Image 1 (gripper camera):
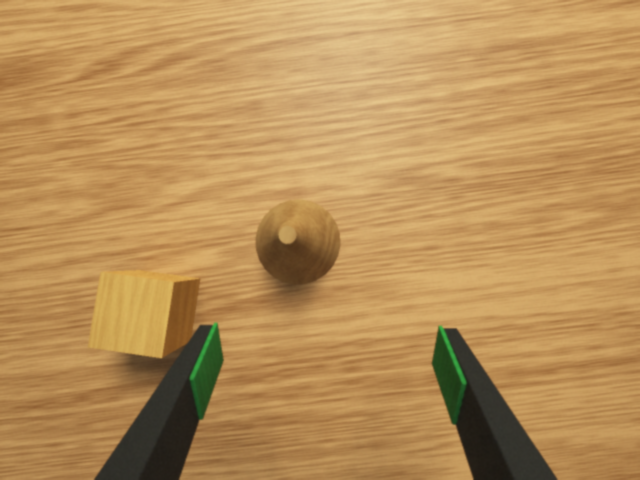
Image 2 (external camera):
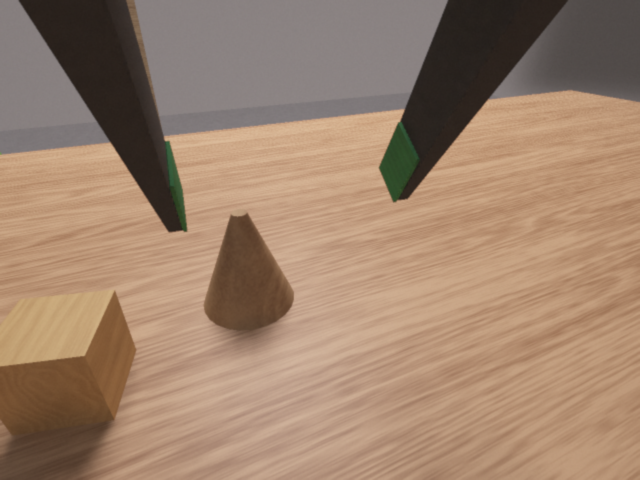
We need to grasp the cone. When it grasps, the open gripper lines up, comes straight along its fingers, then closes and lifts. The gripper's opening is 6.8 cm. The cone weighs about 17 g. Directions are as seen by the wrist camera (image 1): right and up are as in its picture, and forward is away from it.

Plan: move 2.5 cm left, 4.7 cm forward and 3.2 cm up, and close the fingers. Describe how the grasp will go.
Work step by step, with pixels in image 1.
Open fingertips: (194, 241) and (344, 242)
Their height above the table: 2.4 cm
Way in: clear.
The fingers overlap it by 1.9 cm from their tips.
Width at the pads: 2.3 cm
Once gripped, the pads press on it about 25° from head-on.
Weight: about 17 g
Center of mass: (295, 240)
The pads can hold that.
Answer: It's held firmly, and lifts cleanly.

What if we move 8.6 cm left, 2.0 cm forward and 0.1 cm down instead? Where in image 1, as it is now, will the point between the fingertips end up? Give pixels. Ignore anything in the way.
(98, 329)

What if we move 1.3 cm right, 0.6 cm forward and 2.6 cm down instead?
(364, 416)

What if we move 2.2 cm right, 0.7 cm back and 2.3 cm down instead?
(400, 428)

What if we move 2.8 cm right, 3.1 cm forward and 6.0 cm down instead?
(394, 469)
